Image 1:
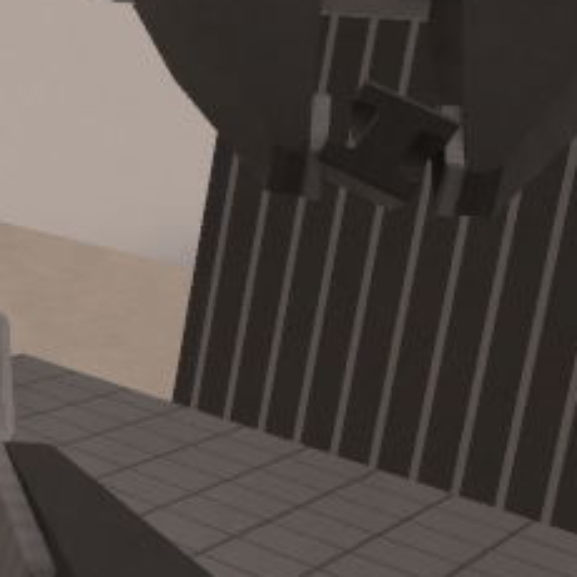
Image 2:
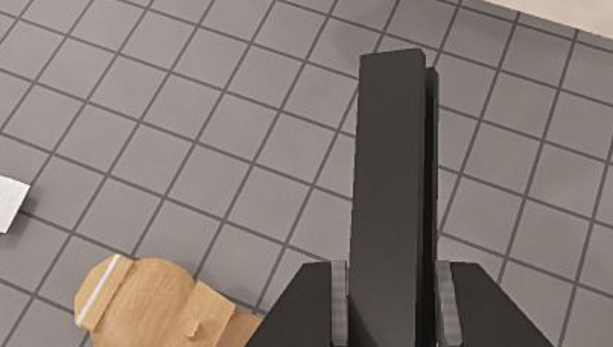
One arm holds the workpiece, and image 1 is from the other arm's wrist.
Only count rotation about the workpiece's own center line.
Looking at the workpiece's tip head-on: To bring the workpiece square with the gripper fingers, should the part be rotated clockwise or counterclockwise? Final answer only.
counterclockwise

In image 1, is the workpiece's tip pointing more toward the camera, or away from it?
toward
